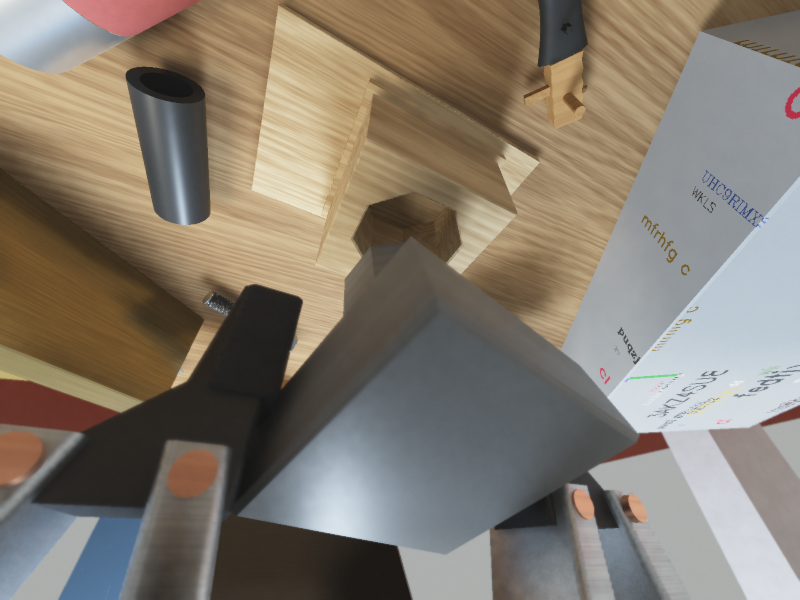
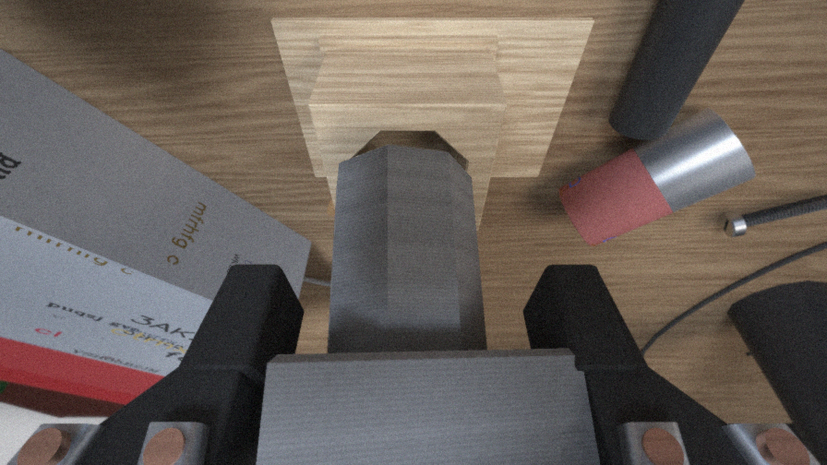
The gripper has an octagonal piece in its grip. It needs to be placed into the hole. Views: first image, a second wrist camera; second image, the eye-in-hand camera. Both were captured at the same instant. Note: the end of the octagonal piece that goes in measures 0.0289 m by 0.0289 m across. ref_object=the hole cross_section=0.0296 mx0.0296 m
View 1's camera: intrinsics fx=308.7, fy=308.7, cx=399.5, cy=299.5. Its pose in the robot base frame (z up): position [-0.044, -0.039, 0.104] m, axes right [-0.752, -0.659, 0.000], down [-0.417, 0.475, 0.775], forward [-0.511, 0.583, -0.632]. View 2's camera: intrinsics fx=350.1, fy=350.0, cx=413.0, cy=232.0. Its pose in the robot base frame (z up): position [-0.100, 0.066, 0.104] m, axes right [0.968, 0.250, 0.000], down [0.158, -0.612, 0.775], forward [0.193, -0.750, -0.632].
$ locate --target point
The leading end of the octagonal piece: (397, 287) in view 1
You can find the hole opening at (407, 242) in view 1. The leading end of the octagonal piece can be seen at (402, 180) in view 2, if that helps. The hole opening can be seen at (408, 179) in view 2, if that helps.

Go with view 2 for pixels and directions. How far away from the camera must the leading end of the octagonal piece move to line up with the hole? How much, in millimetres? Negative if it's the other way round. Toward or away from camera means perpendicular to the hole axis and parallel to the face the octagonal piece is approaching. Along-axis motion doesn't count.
+9
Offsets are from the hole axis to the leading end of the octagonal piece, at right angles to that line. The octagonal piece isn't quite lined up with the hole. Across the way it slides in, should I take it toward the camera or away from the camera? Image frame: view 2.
away
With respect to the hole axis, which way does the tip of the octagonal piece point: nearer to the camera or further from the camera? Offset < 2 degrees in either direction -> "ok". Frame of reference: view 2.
Nearer
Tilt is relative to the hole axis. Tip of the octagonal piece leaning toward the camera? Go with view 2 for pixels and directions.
Yes
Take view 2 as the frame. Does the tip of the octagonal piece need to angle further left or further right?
Further right
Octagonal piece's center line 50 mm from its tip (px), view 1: (436, 447)
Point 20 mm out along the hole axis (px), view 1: (409, 294)
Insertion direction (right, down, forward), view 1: [0.00, -0.77, 0.63]
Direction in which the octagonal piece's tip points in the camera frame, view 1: [-0.13, -0.54, 0.83]
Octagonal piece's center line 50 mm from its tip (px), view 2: (406, 426)
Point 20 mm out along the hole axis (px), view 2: (407, 238)
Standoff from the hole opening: 10 mm
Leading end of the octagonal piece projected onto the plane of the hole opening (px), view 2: (403, 152)
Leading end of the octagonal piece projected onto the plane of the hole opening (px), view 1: (398, 263)
